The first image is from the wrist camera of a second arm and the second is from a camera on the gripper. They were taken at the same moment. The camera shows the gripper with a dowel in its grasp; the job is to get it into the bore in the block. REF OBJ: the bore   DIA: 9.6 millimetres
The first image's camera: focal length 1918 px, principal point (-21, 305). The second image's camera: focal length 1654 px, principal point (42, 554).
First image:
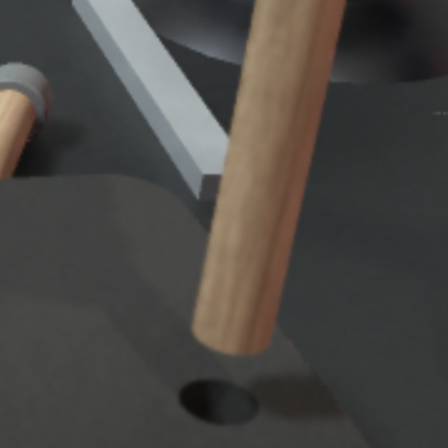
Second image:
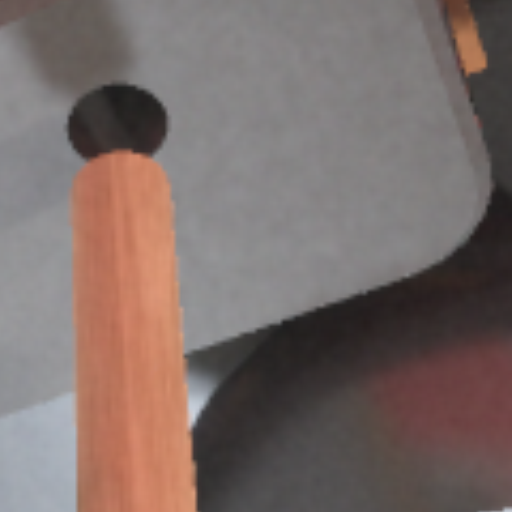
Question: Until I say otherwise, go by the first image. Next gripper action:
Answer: It's lined up and straight, so push it straight in.
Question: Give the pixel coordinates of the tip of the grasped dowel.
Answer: (231, 333)
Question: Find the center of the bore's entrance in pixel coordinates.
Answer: (218, 402)
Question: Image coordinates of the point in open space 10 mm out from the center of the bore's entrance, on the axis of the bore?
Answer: (233, 330)
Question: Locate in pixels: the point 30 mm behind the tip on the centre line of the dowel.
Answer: (280, 97)
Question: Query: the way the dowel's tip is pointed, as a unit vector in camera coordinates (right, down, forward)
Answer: [-0.10, 0.84, 0.53]
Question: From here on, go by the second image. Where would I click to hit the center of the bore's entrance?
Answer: (117, 127)
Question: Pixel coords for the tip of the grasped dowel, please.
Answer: (120, 192)
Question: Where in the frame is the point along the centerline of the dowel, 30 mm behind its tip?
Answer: (132, 432)
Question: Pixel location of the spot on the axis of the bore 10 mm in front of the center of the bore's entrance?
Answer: (120, 194)
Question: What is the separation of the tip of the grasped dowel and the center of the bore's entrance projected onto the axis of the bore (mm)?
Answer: 9.6 mm
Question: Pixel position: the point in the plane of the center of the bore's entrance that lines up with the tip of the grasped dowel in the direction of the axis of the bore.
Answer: (117, 128)
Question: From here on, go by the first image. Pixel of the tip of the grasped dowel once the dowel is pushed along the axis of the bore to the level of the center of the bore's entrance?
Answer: (217, 401)
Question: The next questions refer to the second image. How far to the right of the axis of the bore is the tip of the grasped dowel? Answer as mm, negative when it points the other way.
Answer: 0.0
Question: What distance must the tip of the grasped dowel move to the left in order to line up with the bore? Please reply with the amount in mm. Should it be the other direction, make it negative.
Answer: 0.0
